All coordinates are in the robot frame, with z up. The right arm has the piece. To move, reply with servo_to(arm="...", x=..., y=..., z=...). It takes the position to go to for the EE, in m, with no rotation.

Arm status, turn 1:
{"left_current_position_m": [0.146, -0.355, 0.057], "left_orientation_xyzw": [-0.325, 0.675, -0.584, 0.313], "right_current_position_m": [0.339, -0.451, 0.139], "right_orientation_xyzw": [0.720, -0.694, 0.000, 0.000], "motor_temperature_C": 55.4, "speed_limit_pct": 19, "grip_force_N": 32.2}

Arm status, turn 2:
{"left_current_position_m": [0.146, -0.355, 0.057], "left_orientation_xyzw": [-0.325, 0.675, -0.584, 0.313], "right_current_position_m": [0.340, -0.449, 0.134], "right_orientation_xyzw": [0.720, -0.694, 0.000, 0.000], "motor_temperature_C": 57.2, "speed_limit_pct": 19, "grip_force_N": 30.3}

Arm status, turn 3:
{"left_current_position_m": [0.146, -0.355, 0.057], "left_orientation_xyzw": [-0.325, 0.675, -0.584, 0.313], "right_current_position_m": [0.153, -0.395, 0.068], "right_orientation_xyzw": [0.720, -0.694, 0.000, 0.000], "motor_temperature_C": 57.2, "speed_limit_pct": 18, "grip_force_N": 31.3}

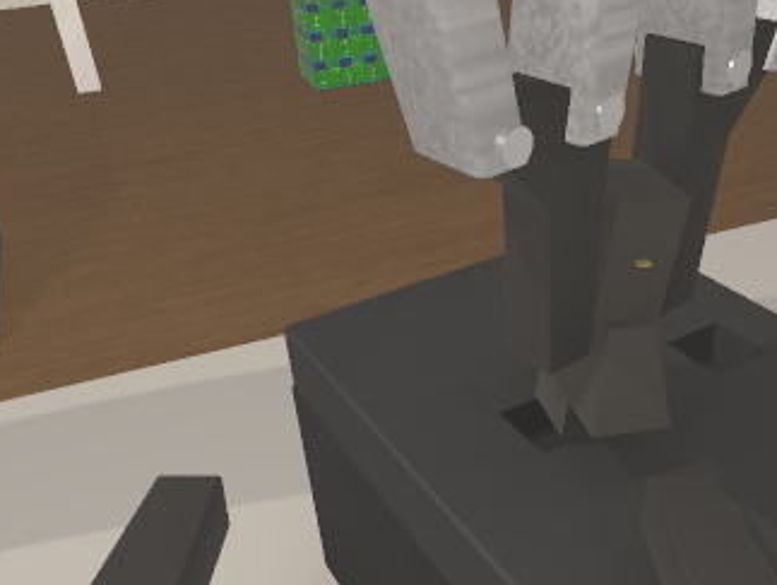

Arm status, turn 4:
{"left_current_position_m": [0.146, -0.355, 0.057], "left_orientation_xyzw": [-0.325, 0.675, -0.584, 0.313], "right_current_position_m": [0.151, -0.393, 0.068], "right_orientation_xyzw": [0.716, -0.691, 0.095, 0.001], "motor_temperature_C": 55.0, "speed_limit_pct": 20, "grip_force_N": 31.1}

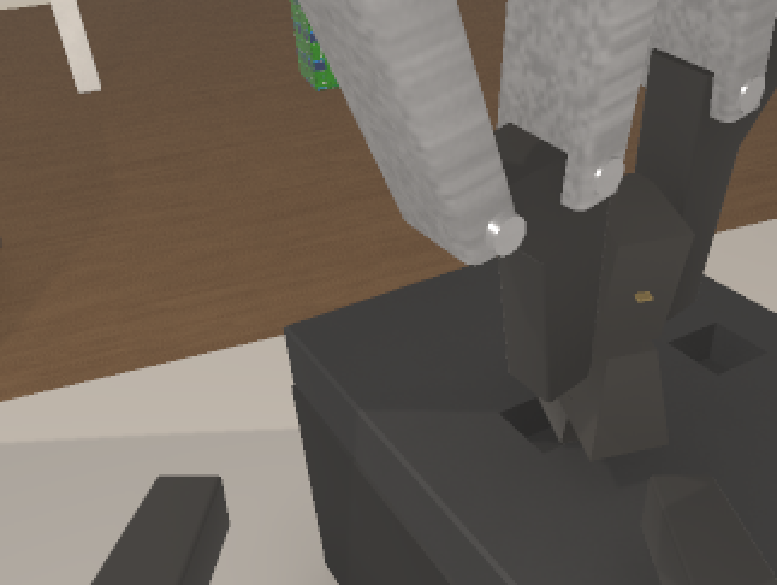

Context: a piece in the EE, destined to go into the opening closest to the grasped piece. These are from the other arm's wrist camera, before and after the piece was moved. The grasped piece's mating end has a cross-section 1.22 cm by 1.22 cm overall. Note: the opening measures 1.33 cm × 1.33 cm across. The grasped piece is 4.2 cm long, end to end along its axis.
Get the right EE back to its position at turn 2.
servo_to(arm="right", x=0.340, y=-0.449, z=0.134)
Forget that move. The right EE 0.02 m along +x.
servo_to(arm="right", x=0.171, y=-0.393, z=0.068)
